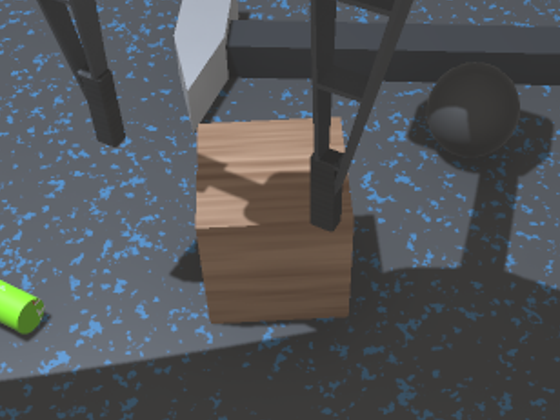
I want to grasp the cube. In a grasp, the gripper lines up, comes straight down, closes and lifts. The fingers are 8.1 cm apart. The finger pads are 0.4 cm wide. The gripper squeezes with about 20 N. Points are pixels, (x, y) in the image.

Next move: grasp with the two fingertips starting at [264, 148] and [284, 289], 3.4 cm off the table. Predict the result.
It's held firmly, and lifts cleanly.
